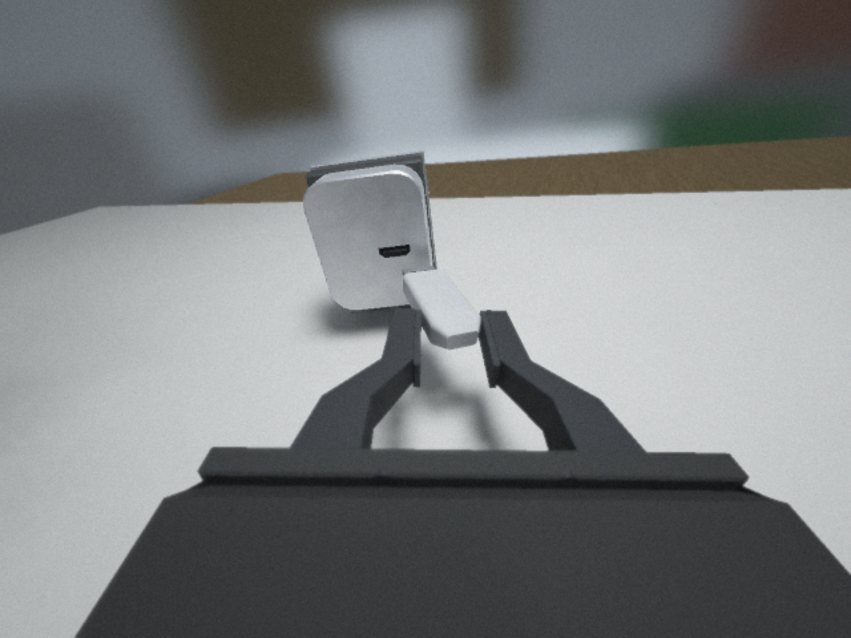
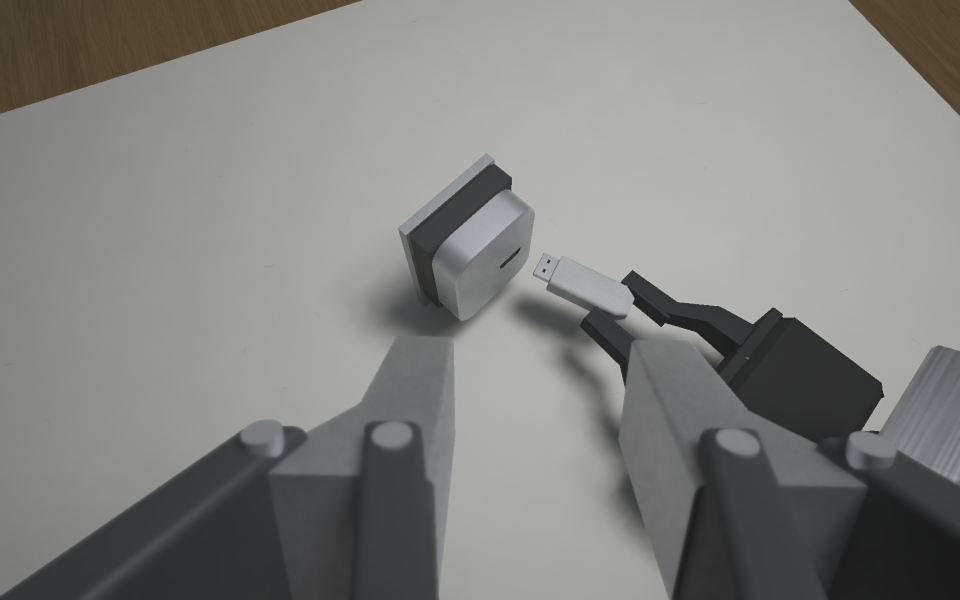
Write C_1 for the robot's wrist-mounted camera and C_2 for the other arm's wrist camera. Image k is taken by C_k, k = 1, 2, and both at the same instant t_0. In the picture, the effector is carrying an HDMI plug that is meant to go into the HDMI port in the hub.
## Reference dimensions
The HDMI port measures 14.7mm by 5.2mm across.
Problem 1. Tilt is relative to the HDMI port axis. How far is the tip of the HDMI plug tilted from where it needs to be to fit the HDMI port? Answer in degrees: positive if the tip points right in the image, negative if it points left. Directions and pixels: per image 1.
-18°
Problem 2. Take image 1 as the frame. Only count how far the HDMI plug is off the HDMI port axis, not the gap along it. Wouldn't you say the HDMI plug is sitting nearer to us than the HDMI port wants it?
No
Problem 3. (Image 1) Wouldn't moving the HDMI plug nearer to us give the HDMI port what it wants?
Yes
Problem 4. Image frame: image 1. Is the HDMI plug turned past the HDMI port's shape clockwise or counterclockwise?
clockwise
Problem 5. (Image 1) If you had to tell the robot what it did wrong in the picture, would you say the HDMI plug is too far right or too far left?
I'd say it's too far right.
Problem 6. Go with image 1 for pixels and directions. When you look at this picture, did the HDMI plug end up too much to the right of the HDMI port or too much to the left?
right
